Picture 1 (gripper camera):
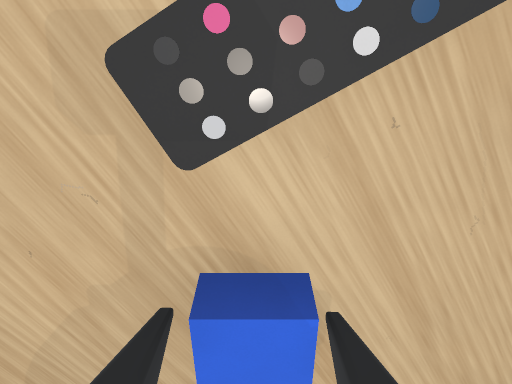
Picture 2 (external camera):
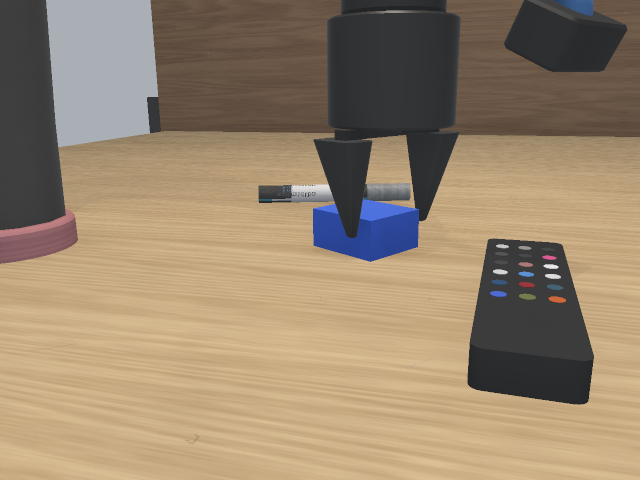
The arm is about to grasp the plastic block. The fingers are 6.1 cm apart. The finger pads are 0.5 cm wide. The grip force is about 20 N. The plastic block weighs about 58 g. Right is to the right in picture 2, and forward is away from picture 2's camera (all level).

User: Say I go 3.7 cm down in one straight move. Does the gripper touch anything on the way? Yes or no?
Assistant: Yes
